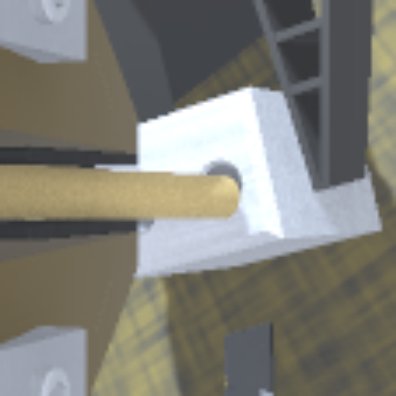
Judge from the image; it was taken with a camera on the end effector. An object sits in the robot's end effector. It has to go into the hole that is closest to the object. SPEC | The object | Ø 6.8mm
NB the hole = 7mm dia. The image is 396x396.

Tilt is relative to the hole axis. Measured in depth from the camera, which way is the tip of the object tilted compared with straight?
Toward the camera

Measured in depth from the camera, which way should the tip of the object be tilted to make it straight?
Away from the camera

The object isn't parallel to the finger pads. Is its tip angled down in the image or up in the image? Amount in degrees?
down, 1°

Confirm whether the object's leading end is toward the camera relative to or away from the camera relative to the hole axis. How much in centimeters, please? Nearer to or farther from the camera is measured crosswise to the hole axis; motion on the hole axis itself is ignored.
toward, 0.2 cm

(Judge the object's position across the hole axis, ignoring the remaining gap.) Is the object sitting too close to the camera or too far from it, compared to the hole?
Too close

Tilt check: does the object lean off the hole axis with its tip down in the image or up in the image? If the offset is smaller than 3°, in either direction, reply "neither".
neither

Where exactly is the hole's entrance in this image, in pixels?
(219, 186)

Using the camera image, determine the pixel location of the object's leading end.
(221, 197)

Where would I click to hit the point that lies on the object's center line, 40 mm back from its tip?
(43, 192)

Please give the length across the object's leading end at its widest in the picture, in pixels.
44 px

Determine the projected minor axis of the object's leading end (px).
36 px

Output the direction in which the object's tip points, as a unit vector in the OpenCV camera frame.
[0.63, 0.02, 0.77]

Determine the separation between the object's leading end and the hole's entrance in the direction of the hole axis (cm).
0.3 cm

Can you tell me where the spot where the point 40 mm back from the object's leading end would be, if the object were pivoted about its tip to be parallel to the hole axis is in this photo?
(59, 199)

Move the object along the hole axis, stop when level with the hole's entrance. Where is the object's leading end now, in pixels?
(231, 197)

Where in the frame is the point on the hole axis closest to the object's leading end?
(209, 186)
